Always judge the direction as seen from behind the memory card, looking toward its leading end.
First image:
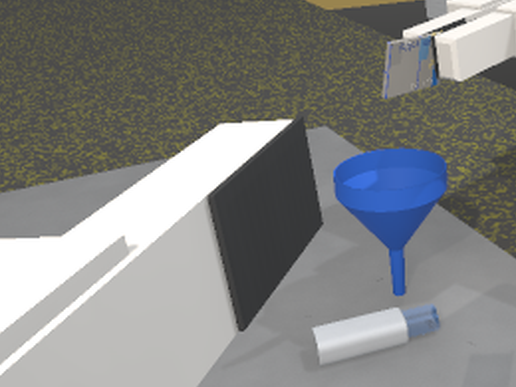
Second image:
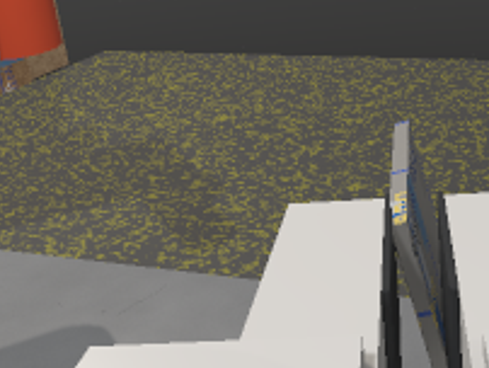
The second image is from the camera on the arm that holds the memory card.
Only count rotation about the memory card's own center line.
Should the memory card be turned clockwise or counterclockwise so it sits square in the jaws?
clockwise
